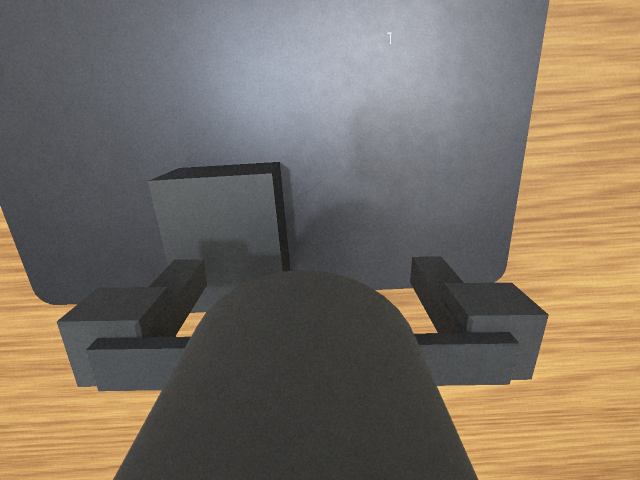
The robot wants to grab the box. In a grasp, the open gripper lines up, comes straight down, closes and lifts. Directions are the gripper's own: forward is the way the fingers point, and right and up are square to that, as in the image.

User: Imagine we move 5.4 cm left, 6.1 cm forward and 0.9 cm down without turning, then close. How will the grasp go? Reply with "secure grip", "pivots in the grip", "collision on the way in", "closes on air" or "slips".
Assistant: secure grip

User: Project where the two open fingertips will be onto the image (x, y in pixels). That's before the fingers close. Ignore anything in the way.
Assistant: [148, 241] and [295, 239]

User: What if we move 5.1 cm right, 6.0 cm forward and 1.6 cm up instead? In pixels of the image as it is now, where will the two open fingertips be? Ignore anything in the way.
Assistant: [321, 199] and [473, 198]

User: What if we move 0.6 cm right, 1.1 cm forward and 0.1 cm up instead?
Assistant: [225, 259] and [417, 257]
